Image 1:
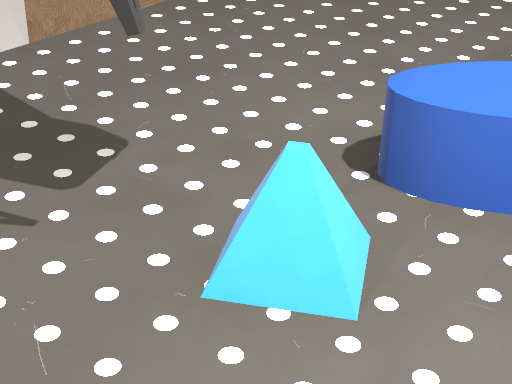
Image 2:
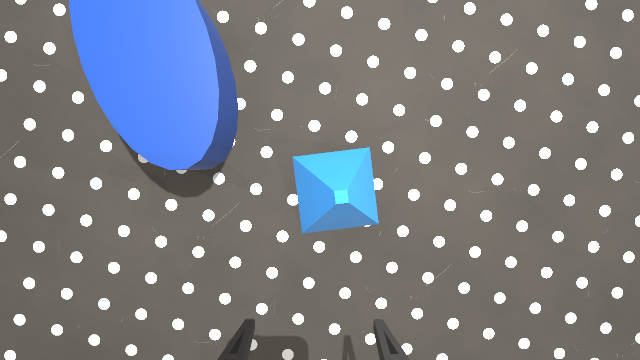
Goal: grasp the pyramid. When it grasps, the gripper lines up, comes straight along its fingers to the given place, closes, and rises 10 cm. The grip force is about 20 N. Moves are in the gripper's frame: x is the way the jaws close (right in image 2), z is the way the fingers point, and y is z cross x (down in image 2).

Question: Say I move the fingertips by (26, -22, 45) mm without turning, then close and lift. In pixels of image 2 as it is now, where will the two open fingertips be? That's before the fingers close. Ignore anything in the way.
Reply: (316, 230) and (409, 231)

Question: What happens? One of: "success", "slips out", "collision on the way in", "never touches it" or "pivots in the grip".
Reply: never touches it

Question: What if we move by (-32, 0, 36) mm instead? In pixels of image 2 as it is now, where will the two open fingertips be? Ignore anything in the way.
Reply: (207, 273) and (302, 274)

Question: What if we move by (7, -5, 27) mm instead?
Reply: (278, 276) and (378, 277)
